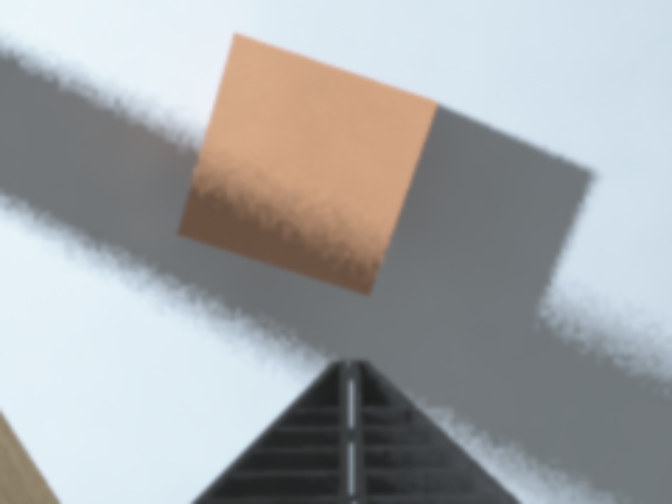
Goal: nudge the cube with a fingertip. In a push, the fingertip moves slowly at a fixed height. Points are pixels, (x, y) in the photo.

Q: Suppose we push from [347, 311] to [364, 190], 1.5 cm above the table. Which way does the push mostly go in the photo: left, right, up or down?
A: up

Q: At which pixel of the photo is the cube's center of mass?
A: [308, 158]

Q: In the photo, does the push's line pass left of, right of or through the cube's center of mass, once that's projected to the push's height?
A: Right of it

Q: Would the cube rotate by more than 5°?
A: Yes.
